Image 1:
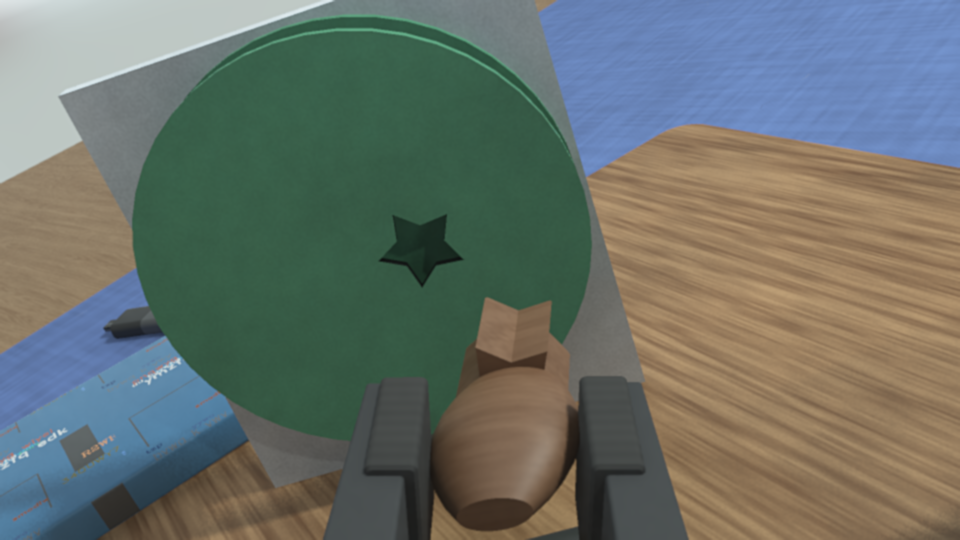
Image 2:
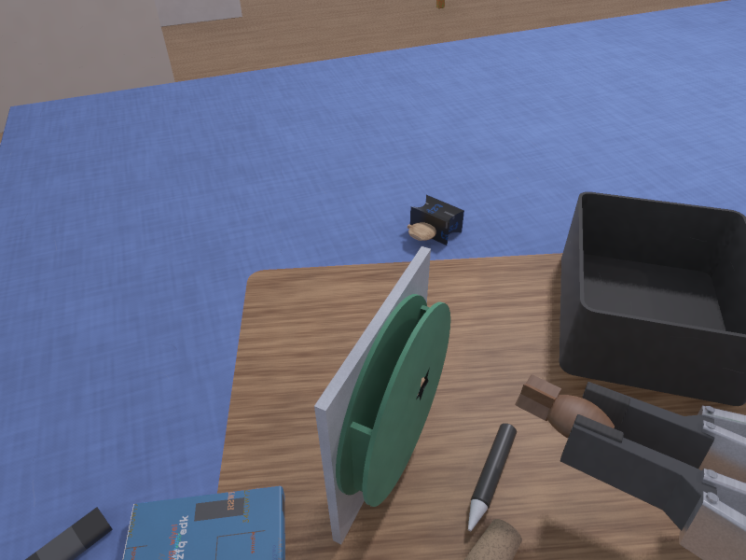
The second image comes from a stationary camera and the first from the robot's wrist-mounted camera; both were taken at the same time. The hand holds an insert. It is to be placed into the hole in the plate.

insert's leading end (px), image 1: (518, 334)
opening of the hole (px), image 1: (420, 248)
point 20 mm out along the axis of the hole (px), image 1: (419, 288)
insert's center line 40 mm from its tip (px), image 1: (498, 483)
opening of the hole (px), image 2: (423, 385)
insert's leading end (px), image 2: (522, 391)
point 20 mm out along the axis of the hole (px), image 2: (458, 399)
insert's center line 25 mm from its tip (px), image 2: (568, 414)
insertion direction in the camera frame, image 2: [-0.90, -0.29, 0.33]
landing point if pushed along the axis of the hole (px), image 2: (436, 360)
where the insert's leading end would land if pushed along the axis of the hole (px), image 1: (502, 226)

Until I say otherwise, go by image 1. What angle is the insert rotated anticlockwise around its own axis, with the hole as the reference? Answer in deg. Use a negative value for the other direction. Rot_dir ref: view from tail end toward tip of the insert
1

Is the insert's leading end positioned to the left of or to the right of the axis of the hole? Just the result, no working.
right

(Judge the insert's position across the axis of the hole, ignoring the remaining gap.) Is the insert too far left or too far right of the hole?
right

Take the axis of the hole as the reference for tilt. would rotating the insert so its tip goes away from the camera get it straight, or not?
yes

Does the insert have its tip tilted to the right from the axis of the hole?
yes

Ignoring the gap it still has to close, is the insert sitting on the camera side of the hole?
Yes
